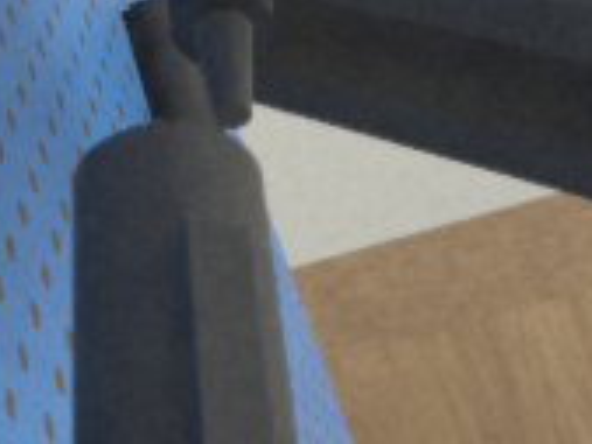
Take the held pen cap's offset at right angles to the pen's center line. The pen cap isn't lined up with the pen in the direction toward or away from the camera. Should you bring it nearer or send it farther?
Farther
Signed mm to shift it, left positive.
-6.2 mm
